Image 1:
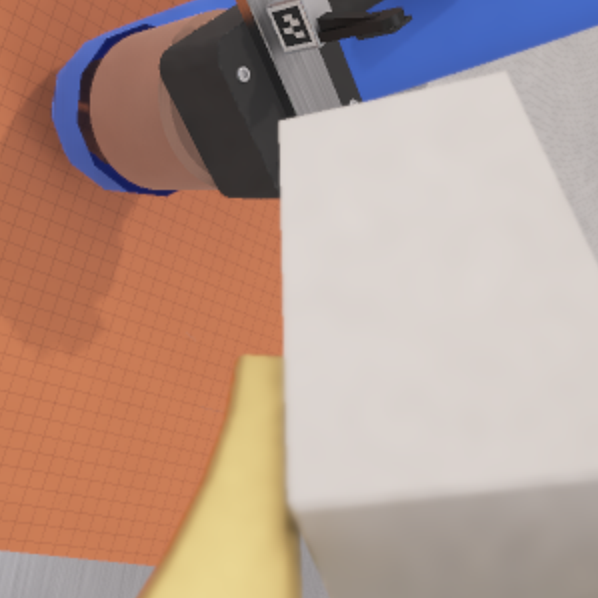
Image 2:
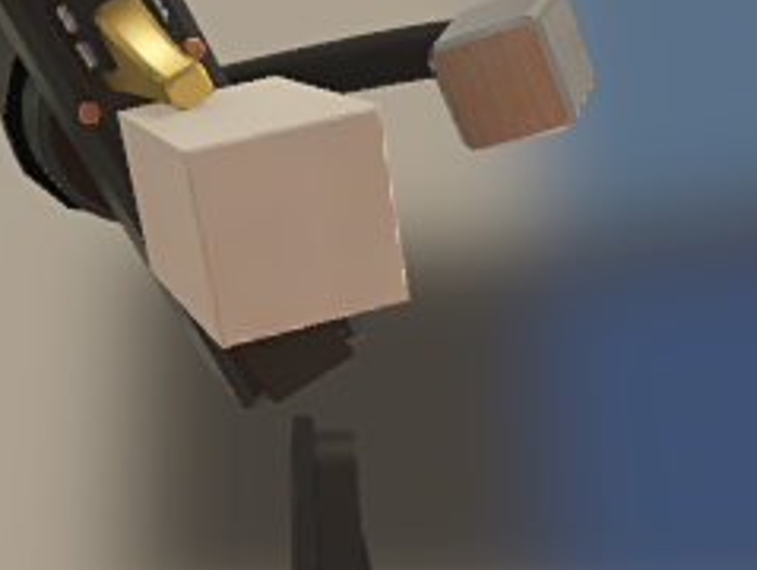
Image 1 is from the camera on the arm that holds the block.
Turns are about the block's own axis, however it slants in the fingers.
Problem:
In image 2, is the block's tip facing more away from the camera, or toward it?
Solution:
toward
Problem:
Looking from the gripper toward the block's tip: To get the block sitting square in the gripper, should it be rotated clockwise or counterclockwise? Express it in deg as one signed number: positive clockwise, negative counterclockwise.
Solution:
19
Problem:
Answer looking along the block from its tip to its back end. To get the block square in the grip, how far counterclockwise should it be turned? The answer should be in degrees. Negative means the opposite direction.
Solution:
19
